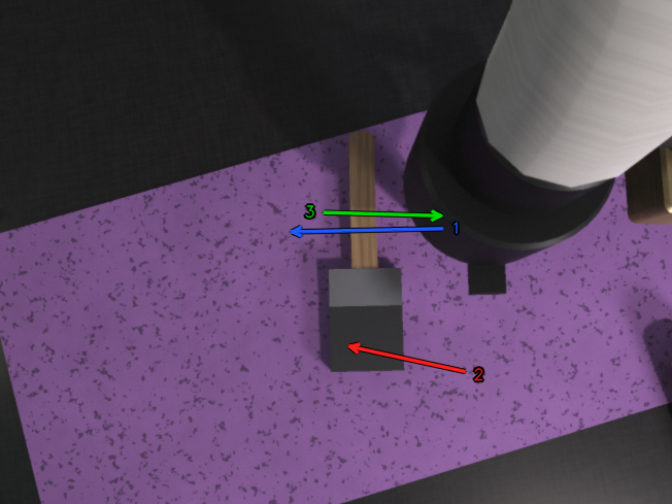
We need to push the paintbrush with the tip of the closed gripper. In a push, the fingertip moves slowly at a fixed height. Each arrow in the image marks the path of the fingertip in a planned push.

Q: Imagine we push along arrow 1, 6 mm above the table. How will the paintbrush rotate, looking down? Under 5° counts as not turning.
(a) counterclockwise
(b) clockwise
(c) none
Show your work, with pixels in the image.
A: The push goes from [442, 228] to [292, 231].
In the image, it goes mostly left.
The center of mass is at [364, 275].
The push's line passes above the center of mass.
Pushing left, above the center of mass, turns it counterclockwise.
Answer: a
